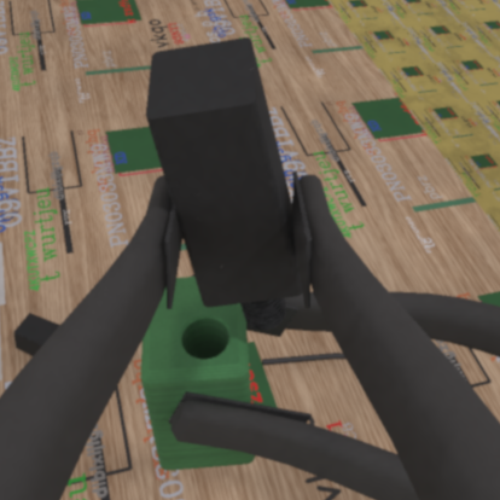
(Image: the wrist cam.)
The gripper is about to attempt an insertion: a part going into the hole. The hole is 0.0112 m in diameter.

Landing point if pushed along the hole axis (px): [266, 329]
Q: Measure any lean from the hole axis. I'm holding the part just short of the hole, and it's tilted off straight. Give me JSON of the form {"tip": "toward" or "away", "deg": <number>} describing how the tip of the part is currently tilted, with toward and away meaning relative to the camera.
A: {"tip": "away", "deg": 3}
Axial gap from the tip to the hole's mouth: 6 mm
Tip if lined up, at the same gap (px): [203, 319]
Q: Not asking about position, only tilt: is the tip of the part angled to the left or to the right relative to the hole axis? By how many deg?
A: 8° right
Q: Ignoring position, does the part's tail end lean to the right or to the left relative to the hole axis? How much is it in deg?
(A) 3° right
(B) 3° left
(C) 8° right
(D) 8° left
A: D
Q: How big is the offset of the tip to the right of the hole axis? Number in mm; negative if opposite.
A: +14
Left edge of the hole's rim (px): [181, 339]
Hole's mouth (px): [205, 336]
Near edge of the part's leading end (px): [268, 330]
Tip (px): [265, 312]
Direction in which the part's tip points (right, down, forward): [0.17, 0.75, 0.64]
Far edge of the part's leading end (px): [263, 295]
